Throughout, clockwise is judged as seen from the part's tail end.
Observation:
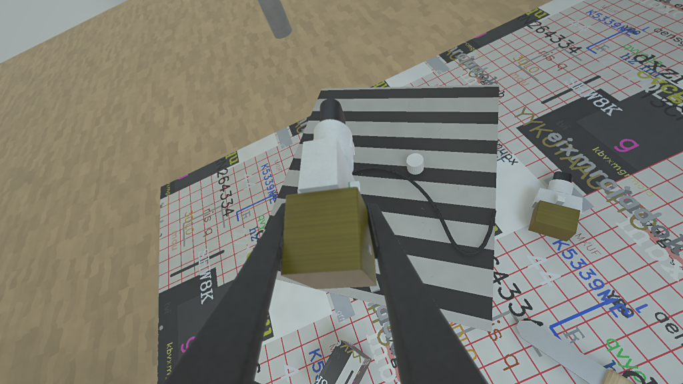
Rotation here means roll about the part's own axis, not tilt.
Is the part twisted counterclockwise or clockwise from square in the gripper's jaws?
Counterclockwise
